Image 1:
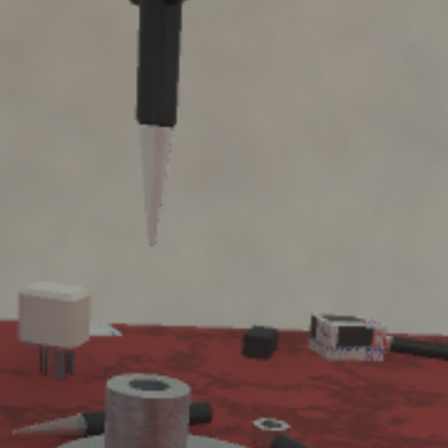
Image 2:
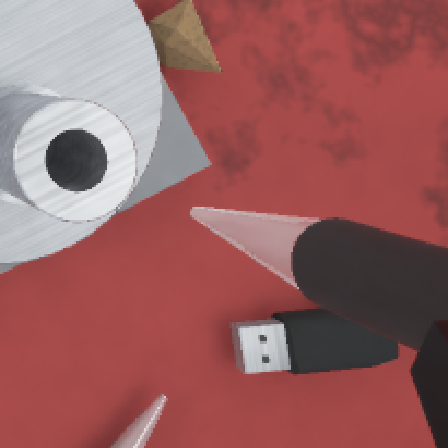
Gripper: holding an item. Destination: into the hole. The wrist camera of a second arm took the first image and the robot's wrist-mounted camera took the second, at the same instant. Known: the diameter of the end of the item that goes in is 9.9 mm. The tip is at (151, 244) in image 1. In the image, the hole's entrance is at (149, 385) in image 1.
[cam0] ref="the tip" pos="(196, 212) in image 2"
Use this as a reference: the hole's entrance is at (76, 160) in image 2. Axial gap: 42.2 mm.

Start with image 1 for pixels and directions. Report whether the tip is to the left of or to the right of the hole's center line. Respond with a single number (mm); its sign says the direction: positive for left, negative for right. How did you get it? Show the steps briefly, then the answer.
Tip at (151, 244), hole at (149, 385)
Gap along the axis ≈ 42.2 mm
Pushed straight in, it lands at (144, 388)
Its miss has a component of 4.7 px left
Scale that way ≈ 3.36 px/mm
Offset = 4.7 / 3.36 = 1.4 mm
Answer: 1.4
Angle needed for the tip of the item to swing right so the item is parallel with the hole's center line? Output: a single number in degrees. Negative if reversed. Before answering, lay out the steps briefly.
Tip at (151, 244)
50 mm back along its center line: (159, 48)
If it were straight, that would be at (160, 48)
The difference has a component of 1.5 px left
At about 3.9 px/mm, that's 1.5 / 3.9 = 0.4 mm
Its back end leans asin(0.4 / 50) = 0° that way
Answer: 0
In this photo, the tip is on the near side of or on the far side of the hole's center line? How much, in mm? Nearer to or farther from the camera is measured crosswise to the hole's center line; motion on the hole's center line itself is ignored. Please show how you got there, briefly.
Image 1: tip at (151, 244), hole at (149, 385)
Image 2: tip at (196, 212), hole at (76, 160)
Let g be the gap along the axis, d the offset away from image 1's camera, and s the offset to the right in image 1
s ≈ -1.4 mm
In image 1 it looks 39.5 mm out along the axis: 0.96 g + 0.27 d = 39.5
In image 2 it looks 18.6 mm out along the axis: 0.36 g - 0.92 d + 0.16 s = 18.6
Solving: g = 42.3 mm, d = -3.9 mm
Answer: 3.9 mm to the near side
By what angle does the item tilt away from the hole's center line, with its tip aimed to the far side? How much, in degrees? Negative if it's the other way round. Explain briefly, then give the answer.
If it were straight, the item would be seen about 82° from end-on
It's seen about 82° from end-on
Its back end leans 82 - 82 = 0°
Answer: 0
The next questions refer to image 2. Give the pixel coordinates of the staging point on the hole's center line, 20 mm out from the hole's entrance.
(117, 173)
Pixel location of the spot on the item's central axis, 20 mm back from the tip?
(274, 241)
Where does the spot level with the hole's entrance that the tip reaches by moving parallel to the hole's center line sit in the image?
(90, 175)
